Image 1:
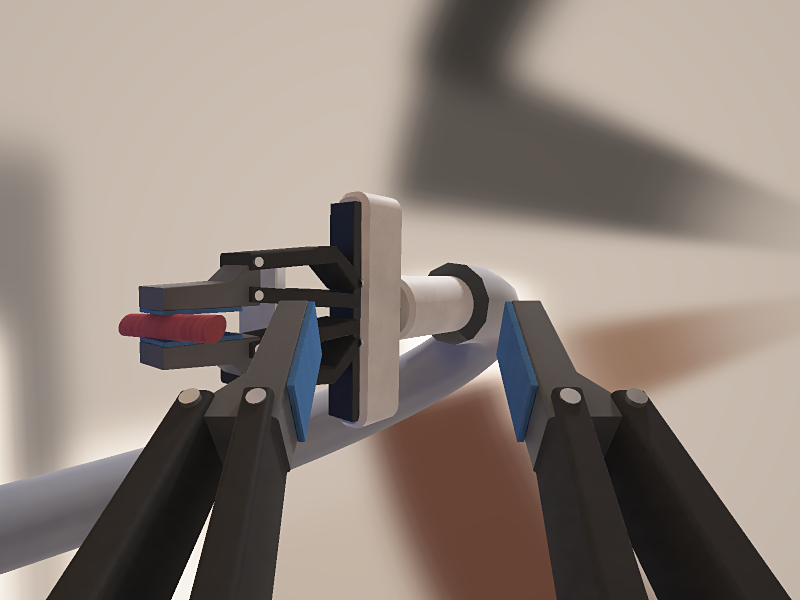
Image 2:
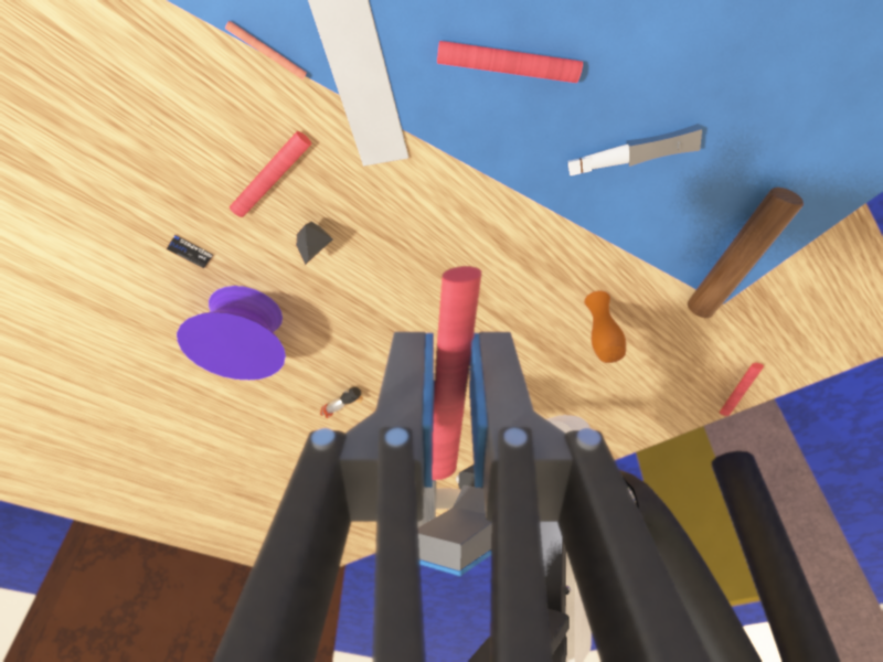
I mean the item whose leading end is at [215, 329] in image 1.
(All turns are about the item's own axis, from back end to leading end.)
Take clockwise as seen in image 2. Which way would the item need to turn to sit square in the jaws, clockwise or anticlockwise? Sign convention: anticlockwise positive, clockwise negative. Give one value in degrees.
-32
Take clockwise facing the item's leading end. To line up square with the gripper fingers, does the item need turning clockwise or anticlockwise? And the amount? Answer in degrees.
32 degrees anticlockwise
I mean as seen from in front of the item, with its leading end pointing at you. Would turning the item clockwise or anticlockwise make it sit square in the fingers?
anticlockwise
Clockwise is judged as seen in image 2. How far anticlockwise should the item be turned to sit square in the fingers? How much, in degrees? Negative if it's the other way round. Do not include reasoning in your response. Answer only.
-32
